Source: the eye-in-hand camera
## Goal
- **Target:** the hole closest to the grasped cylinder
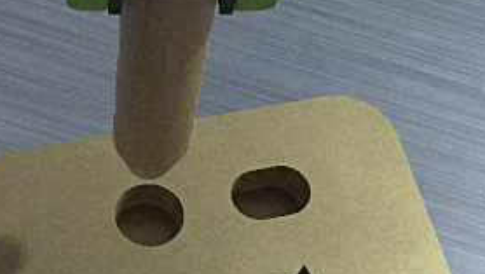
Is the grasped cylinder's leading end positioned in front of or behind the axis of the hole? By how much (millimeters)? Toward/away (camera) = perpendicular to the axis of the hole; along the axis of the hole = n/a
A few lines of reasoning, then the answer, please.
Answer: Tip at (148, 159), hole at (149, 214)
Gap along the axis ≈ 18.2 mm
Pushed straight in, it lands at (139, 215)
Its miss has a component of 1.8 px toward the viewer
Scale that way ≈ 5.61 px/mm
Offset = 1.8 / 5.61 = 0.3 mm
Answer: 0.3 mm in front

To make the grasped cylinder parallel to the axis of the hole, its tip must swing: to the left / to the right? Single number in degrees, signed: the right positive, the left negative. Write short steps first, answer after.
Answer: Tip at (148, 159)
30 mm back along its center line: (164, 32)
If it were straight, that would be at (168, 35)
The difference has a component of 4.3 px to the left
At about 8.48 px/mm, that's 4.3 / 8.48 = 0.5 mm
Its rear end leans asin(0.5 / 30) = 1° that way, so its tip points to the right
Answer: -1

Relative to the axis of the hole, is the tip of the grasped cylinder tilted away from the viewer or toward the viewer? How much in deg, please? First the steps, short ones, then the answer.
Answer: If it were straight, the grasped cylinder would be seen about 29° from end-on
It's seen about 30° from end-on
Its rear end leans 30 - 29 = 1° away from the viewer, so its tip points toward the viewer
Answer: 1° toward
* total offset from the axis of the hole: 1.6 mm
